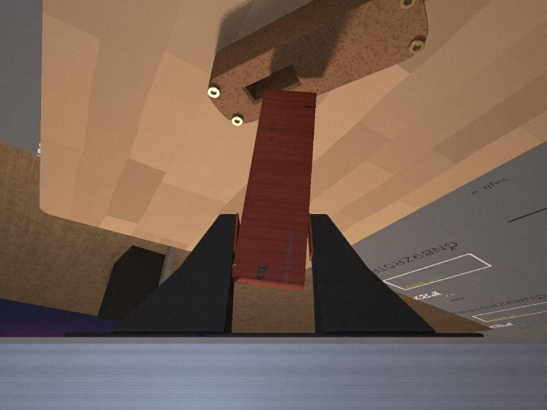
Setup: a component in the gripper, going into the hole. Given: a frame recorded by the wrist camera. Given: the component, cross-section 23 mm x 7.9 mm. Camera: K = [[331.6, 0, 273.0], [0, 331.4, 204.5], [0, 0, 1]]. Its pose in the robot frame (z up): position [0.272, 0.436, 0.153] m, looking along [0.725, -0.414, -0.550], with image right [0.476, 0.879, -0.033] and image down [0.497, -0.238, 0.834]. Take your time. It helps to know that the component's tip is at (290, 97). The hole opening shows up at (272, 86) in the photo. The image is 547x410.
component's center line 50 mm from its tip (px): (278, 191)
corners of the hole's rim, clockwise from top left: (244, 88), (291, 67), (300, 83), (255, 102)
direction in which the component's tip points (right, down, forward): [0.11, -0.86, 0.50]
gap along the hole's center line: 8.9 mm
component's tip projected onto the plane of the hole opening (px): (290, 84)
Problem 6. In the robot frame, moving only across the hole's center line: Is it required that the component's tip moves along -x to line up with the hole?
yes
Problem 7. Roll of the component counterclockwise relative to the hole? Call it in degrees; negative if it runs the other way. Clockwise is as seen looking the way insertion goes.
-29
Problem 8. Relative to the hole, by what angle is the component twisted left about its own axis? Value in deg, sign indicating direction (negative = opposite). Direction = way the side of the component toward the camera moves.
-29
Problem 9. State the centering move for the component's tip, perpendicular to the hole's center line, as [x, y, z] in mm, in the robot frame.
[-3.2, -7.7, 0.0]
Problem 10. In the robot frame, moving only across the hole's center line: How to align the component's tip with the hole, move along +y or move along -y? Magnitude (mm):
-y, 7.7 mm
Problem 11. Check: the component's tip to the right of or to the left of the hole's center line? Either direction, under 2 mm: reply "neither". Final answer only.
right
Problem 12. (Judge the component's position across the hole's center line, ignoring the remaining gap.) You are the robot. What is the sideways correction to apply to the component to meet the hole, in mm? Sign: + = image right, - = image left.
-8.3 mm
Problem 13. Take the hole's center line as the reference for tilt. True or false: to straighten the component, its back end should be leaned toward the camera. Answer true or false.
true
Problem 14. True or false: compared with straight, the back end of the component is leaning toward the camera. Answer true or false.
false
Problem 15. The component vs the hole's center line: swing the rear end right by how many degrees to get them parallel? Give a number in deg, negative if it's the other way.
+4
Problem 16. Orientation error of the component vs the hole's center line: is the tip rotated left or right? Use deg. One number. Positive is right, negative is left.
+4
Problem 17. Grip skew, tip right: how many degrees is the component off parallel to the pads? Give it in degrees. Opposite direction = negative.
+6
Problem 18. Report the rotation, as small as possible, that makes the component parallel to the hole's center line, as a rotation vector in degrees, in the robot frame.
[-5, -1, 0]
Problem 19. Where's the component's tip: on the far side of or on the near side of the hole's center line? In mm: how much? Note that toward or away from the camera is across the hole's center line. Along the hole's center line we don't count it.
near side, 0.9 mm
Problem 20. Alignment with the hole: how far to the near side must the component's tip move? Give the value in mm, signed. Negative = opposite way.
-0.9
